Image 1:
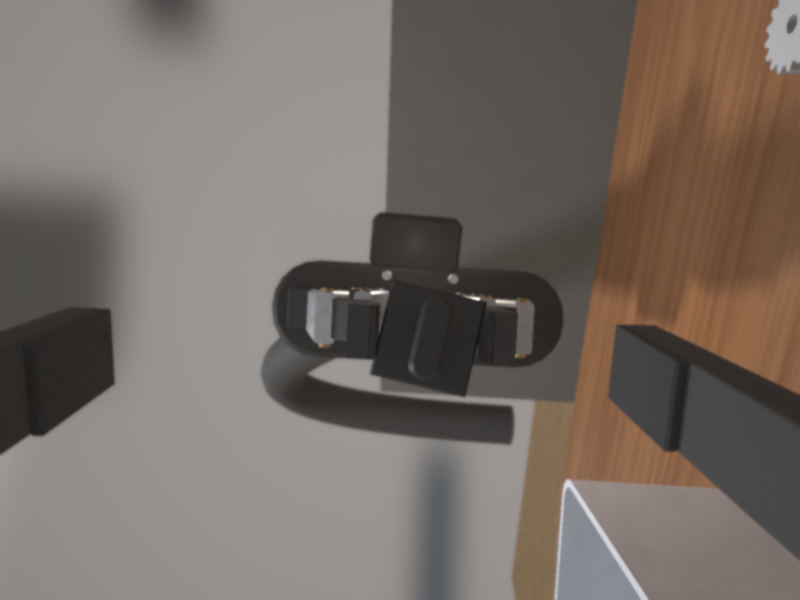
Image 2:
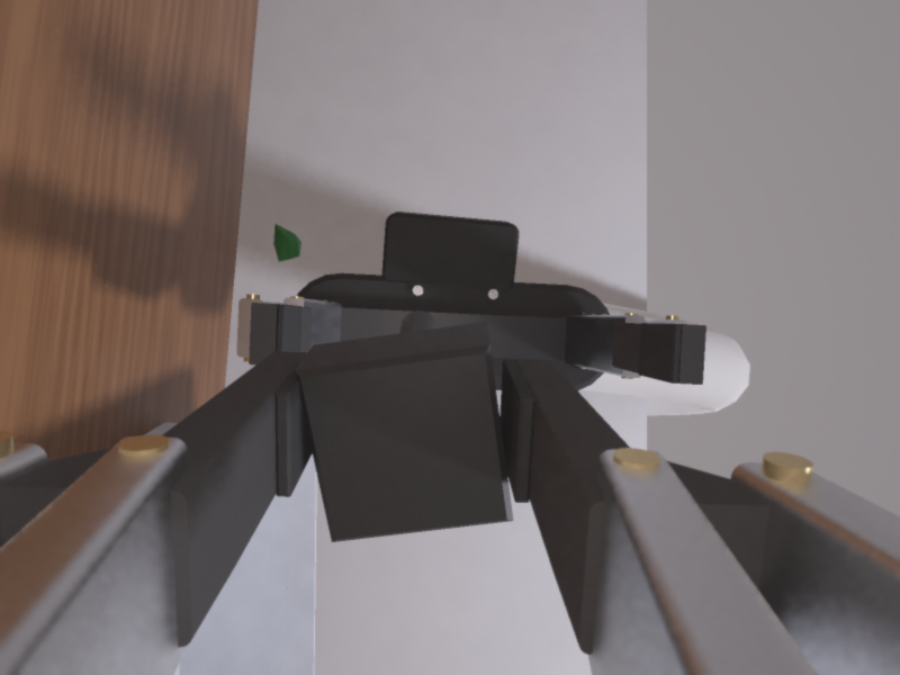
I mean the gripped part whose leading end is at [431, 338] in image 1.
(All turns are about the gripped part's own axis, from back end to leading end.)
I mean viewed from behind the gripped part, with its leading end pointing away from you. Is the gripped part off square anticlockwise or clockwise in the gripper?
anticlockwise
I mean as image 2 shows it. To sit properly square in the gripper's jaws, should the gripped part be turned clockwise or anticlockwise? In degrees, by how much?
clockwise, 10°
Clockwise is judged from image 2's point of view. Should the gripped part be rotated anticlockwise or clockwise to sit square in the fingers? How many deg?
clockwise, 10°
